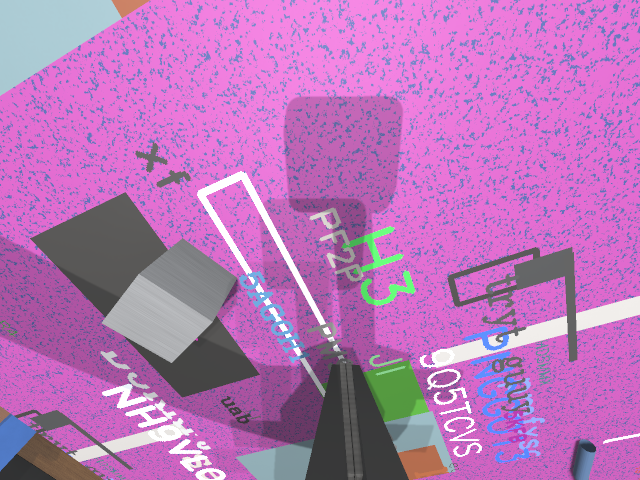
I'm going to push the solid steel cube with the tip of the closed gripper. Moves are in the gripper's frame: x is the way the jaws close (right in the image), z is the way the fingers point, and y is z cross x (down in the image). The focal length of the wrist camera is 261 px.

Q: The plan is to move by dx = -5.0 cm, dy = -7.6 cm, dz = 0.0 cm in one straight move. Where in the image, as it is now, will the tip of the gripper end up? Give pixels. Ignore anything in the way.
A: (187, 191)

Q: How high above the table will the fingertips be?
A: 1.6 cm

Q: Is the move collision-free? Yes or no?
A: Yes

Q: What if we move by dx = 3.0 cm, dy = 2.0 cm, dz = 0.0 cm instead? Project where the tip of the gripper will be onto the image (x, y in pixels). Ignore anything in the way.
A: (409, 409)

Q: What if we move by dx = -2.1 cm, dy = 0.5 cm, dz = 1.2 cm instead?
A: (297, 359)
